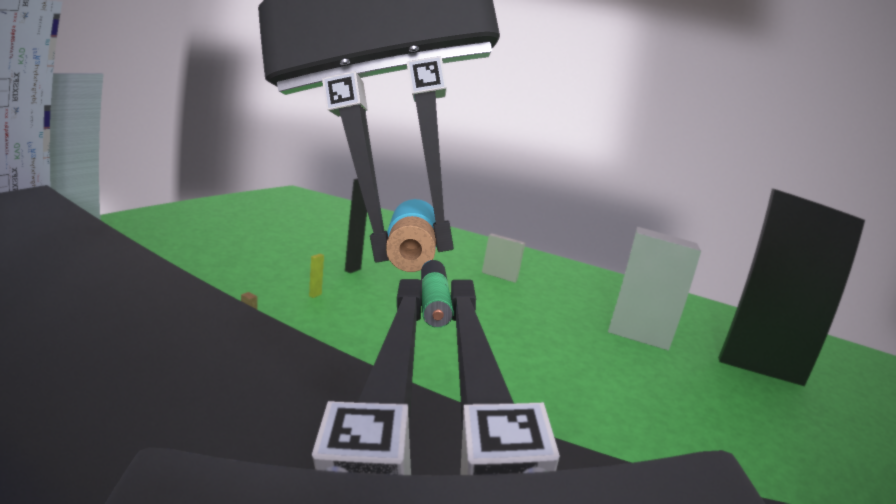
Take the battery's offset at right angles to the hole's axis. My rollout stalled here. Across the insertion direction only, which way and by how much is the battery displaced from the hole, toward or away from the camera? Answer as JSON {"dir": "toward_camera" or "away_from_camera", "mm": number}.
{"dir": "toward_camera", "mm": 1.8}

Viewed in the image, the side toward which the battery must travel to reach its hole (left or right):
Left

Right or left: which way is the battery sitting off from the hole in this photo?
right

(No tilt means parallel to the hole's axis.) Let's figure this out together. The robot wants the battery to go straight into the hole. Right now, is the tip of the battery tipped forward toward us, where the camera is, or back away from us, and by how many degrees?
Back away from us, 5 degrees.

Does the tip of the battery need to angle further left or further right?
Further right

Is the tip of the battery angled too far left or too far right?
Too far left
